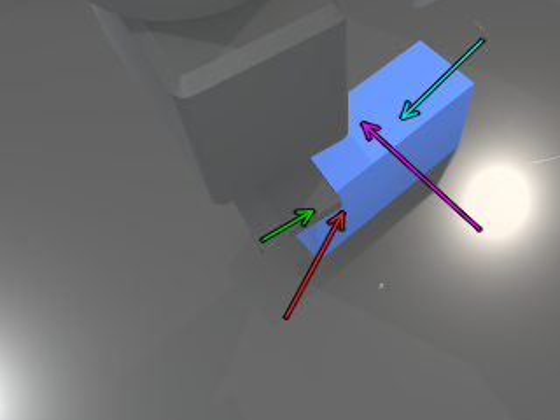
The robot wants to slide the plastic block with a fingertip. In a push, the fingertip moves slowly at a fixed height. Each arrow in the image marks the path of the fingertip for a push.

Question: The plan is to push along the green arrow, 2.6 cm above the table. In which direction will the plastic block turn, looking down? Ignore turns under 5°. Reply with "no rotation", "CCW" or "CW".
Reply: no rotation
